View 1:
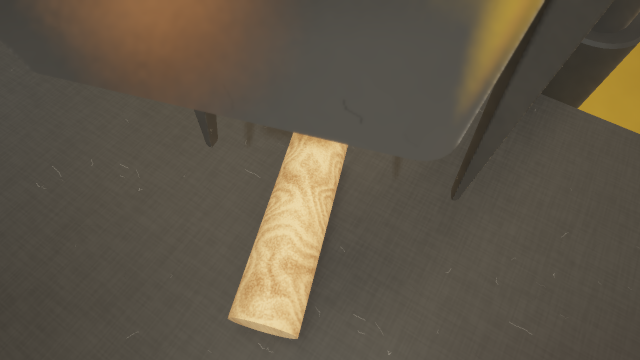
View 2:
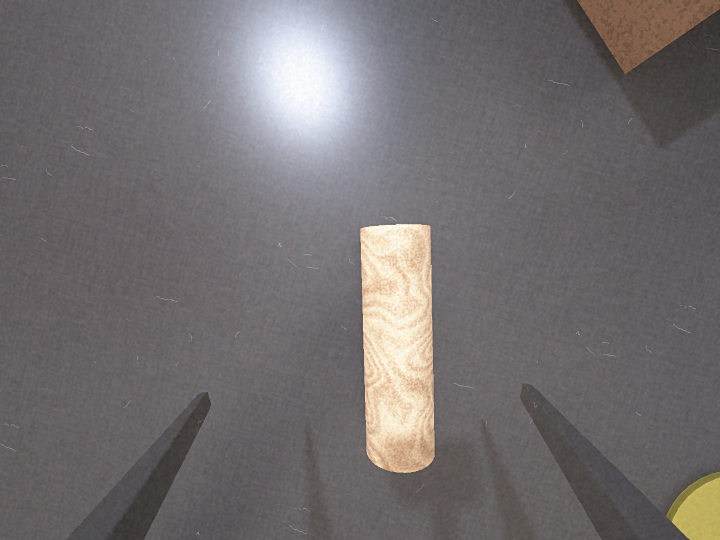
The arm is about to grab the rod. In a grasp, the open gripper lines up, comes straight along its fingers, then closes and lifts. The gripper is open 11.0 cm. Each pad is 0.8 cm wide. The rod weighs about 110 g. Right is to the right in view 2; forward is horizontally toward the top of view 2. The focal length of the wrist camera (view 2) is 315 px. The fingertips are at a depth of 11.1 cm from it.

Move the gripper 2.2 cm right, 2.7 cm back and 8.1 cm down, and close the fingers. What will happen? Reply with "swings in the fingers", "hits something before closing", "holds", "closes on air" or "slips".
holds

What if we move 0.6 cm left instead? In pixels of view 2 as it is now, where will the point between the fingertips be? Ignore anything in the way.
(348, 394)

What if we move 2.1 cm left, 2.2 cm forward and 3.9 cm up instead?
(271, 375)
